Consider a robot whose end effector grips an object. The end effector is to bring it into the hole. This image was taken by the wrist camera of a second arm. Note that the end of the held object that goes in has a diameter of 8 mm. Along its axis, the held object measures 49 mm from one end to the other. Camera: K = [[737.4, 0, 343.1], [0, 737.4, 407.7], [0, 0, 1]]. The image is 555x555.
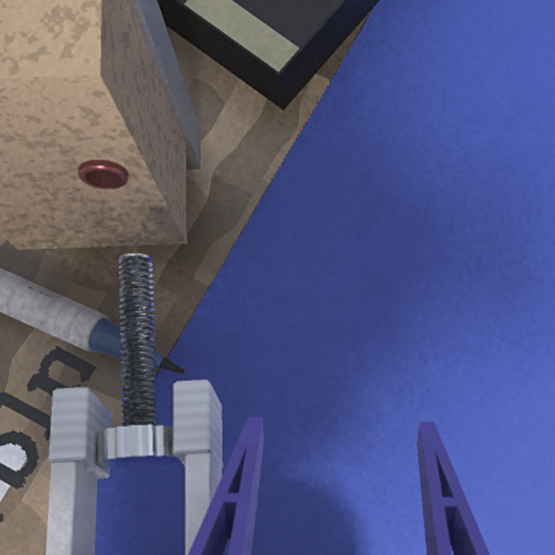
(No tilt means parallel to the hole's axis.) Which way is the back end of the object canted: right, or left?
It's canted right.

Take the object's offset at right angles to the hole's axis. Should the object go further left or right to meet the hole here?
left

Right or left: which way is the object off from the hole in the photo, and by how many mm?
Right, 7.7 mm

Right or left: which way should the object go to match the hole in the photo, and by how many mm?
Left, 7.7 mm

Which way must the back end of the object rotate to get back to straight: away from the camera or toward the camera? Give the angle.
Away from the camera, 2°
